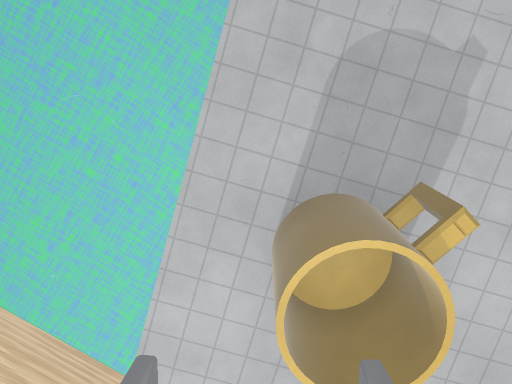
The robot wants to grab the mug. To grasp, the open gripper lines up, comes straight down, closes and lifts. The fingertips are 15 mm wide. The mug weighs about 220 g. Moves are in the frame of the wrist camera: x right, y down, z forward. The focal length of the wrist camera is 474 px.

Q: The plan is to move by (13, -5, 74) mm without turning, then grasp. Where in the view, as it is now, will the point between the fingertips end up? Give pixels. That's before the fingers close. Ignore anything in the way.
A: (286, 305)

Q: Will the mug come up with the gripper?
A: Yes

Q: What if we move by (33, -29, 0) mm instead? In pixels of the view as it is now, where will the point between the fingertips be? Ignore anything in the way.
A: (367, 284)

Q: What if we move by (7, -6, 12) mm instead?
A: (280, 346)
